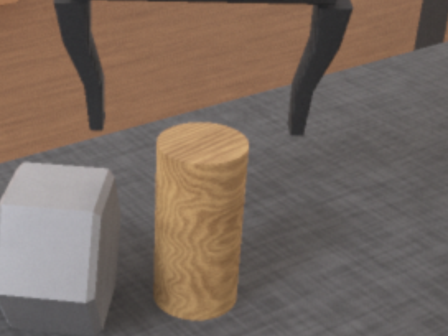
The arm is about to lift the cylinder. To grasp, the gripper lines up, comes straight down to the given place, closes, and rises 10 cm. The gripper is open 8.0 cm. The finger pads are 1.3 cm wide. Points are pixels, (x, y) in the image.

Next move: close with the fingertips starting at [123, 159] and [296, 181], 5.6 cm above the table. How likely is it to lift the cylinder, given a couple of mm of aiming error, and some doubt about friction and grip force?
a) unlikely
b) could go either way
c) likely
a
